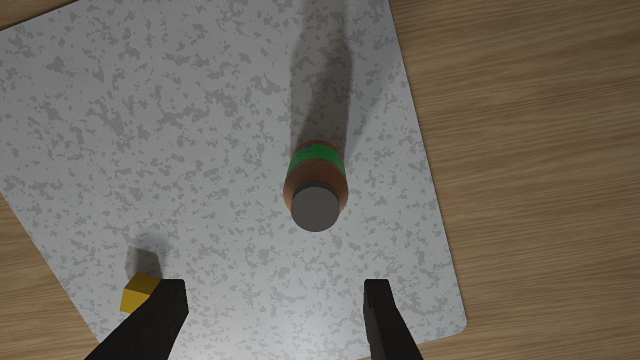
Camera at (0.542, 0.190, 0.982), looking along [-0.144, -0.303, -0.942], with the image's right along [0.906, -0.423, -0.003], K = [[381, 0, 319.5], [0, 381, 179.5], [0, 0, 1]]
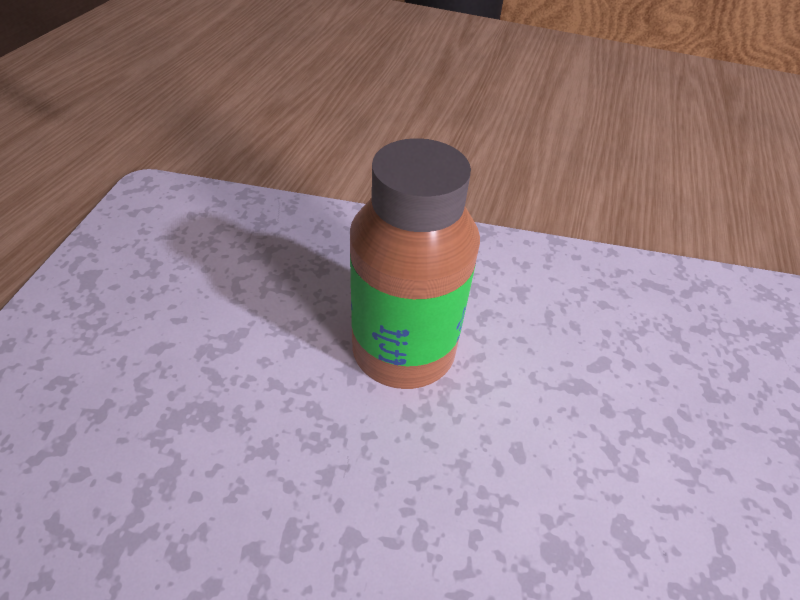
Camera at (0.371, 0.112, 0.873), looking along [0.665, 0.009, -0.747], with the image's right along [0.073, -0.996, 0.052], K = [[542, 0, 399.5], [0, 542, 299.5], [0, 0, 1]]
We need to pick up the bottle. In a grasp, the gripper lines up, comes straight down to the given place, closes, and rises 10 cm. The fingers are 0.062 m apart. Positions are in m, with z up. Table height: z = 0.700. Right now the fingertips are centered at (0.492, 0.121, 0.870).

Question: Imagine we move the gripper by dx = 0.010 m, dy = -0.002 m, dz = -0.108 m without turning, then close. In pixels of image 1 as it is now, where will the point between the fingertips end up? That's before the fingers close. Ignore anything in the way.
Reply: (310, 184)

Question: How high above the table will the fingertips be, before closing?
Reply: 0.062 m

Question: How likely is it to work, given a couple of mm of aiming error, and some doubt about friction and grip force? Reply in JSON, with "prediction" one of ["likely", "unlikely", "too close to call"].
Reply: {"prediction": "likely"}
